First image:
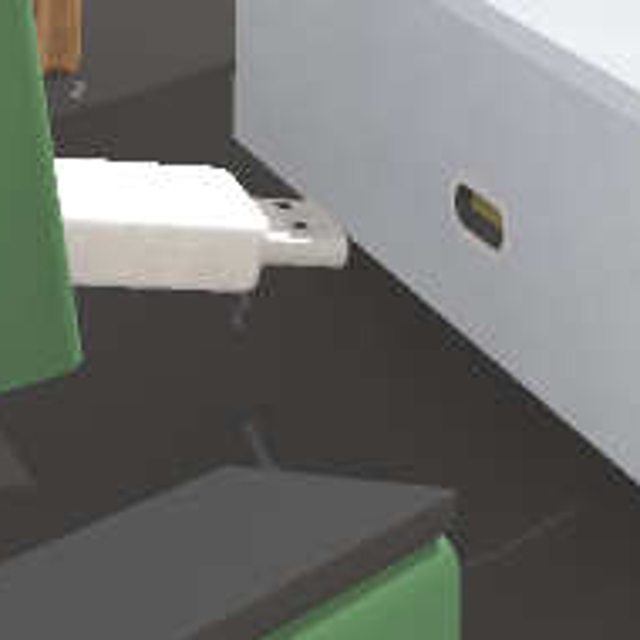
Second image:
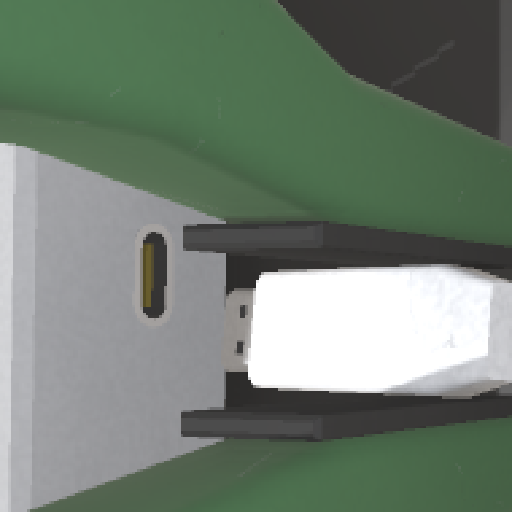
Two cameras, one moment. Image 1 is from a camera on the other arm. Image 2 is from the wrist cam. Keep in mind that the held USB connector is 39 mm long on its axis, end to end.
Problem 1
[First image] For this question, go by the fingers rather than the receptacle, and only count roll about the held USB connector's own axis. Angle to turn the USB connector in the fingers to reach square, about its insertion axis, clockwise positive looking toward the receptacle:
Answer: -5°

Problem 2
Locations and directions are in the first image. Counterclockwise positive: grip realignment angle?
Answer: +5°

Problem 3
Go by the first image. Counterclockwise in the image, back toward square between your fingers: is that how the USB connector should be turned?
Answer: Yes

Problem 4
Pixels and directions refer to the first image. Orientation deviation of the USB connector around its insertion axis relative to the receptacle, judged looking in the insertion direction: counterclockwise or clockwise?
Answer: clockwise

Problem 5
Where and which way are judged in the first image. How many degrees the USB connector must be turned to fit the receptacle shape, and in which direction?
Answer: 5° counterclockwise

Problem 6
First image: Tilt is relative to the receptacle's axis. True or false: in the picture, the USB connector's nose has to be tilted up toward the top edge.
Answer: True

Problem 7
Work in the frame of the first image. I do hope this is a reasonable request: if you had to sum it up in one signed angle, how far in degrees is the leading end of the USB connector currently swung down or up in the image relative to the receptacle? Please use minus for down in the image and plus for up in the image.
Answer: -9°

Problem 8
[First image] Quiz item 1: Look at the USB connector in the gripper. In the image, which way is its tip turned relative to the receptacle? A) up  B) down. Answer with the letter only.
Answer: B

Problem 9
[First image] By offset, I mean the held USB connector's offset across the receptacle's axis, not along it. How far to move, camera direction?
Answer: 6.1 mm toward the camera.

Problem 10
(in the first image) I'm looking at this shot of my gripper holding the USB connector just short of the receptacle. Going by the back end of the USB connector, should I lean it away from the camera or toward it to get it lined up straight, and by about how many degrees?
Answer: Away from the camera, 3°
